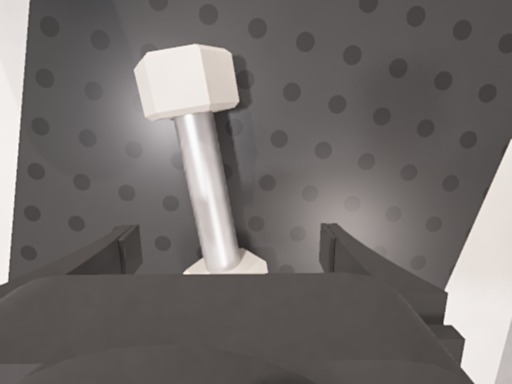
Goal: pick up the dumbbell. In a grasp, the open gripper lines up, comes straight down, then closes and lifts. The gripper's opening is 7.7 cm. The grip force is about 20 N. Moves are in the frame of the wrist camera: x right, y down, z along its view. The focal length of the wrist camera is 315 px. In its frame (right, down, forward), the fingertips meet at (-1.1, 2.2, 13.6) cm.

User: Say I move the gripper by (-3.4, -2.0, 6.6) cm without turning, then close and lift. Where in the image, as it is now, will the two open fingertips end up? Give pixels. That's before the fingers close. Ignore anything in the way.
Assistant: (126, 195) and (246, 194)

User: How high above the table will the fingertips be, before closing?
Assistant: 2.4 cm

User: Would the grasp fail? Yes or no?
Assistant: No
